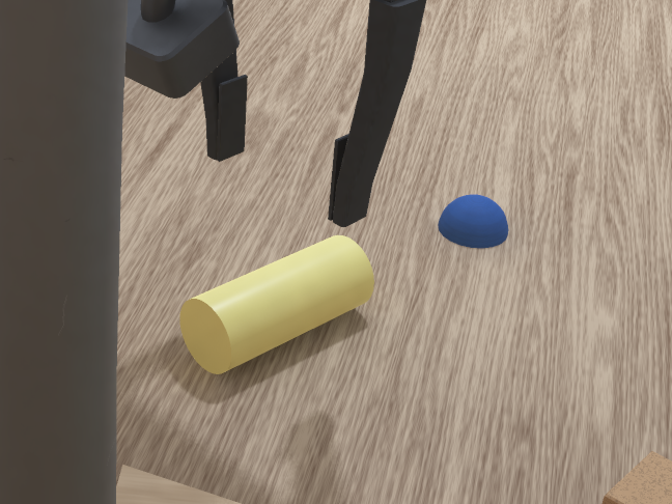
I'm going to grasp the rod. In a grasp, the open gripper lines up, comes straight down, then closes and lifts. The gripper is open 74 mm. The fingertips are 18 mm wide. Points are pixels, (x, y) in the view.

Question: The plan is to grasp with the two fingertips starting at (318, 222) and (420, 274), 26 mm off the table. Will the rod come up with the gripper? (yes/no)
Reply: no
